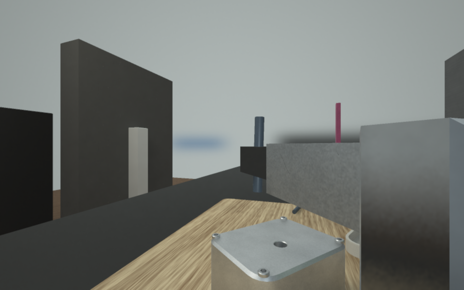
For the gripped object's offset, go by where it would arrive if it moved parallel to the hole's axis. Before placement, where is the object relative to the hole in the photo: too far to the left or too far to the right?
It's too far to the left.
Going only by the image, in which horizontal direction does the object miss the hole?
Leftward
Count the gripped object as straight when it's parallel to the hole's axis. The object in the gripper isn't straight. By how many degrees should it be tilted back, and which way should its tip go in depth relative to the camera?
3.2°, tip away from the camera
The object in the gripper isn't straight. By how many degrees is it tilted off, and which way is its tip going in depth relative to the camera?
3.2°, tip toward the camera
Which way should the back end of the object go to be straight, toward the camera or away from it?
Toward the camera, by 3.2°.
